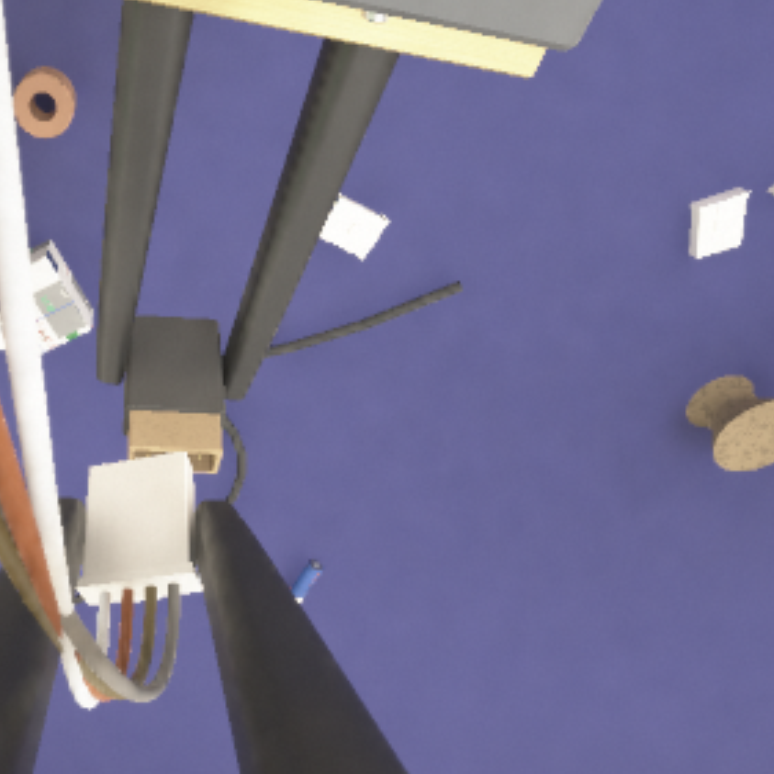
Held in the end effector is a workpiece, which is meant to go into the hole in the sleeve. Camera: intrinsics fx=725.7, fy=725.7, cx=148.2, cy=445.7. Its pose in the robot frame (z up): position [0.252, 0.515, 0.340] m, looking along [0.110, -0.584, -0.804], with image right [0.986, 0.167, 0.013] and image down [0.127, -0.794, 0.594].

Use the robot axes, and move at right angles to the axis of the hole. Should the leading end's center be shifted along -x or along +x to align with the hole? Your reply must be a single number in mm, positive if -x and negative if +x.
-12.0
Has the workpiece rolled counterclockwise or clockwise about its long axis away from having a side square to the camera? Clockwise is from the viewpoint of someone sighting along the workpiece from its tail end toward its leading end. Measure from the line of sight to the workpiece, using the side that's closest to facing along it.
Counterclockwise
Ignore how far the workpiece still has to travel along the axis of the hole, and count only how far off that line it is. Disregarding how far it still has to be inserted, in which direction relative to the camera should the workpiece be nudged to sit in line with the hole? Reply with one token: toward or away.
away
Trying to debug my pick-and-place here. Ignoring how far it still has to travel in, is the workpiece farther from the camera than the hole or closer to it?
Closer
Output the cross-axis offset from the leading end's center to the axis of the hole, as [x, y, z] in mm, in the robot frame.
[12.0, -23.8, -6.9]
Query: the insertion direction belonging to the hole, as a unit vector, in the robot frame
[-0.03, 0.27, -0.96]
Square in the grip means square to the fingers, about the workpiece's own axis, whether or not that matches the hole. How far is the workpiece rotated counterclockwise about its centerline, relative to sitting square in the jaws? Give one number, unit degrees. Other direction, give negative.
17
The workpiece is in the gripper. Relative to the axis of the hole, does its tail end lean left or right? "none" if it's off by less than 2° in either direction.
none
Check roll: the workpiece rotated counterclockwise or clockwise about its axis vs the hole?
Counterclockwise
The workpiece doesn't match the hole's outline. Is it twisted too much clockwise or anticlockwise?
anticlockwise
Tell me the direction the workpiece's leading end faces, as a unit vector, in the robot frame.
[-0.03, 0.27, -0.96]
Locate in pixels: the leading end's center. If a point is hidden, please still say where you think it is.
[141, 467]
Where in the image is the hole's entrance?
[174, 460]
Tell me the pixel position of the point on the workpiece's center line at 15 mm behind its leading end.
[140, 532]
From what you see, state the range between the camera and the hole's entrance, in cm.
17.9 cm
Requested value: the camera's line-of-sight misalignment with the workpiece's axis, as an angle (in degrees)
54
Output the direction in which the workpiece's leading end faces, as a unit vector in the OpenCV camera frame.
[0.01, -0.79, 0.62]
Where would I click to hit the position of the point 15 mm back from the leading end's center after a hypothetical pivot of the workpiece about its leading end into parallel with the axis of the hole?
[140, 532]
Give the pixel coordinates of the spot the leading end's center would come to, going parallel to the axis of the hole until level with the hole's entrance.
[142, 387]
